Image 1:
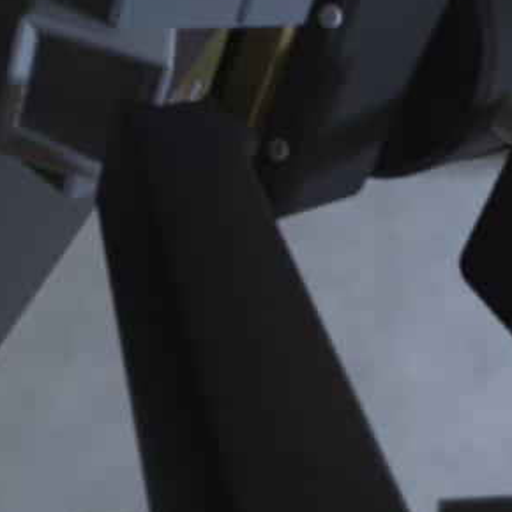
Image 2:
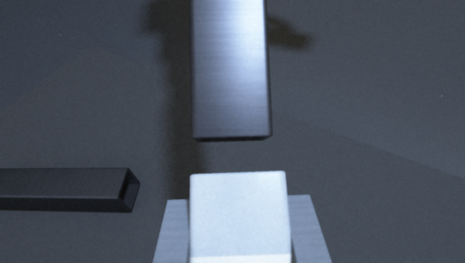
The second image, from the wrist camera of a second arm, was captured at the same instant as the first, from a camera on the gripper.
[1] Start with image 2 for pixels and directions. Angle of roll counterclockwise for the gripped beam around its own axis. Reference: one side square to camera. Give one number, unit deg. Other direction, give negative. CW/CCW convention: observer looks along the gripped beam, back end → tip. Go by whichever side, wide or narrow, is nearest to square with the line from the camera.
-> 1.3

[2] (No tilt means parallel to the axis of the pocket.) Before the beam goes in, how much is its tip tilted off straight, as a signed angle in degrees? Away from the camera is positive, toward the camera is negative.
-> +10.6°

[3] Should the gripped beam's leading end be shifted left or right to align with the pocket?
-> Right

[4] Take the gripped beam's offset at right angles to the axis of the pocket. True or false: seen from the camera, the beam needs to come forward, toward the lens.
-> False

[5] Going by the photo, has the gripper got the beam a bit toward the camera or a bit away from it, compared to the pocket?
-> A bit toward the camera, 15.7 mm.

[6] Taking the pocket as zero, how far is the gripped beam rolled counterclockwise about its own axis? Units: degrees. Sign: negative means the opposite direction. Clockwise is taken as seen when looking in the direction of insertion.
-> 2.2

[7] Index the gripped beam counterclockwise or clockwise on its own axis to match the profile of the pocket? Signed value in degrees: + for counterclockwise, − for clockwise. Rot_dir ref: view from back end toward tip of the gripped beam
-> -2.2
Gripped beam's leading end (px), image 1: x=162, y=160
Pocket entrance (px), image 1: x=79, y=107
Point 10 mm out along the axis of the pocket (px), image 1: x=73, y=130
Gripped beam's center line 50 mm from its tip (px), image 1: x=217, y=339
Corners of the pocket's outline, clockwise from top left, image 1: x=33, y=34, x=152, y=72, x=121, y=174, x=9, y=141
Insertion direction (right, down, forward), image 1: [-0.08, -0.54, 0.84]
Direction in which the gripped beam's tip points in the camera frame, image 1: [-0.25, -0.57, 0.78]
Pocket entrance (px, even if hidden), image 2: x=237, y=178
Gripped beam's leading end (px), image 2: x=231, y=139
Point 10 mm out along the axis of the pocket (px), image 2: x=236, y=147
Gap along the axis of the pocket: 8.8 mm
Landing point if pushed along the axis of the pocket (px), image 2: x=232, y=171
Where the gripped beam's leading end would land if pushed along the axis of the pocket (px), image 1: x=164, y=139

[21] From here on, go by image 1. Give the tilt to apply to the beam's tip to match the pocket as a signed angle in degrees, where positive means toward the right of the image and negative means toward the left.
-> +10.6°

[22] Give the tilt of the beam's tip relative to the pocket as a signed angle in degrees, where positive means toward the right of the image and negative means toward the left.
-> -10.6°
